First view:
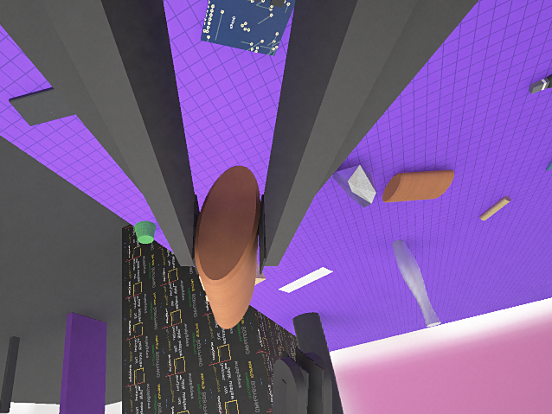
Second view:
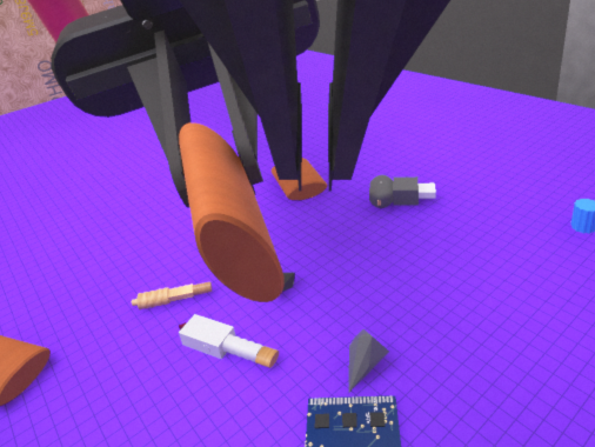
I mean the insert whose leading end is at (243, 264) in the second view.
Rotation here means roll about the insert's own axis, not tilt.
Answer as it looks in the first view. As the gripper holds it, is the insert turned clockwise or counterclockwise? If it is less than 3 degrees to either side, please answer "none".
Clockwise
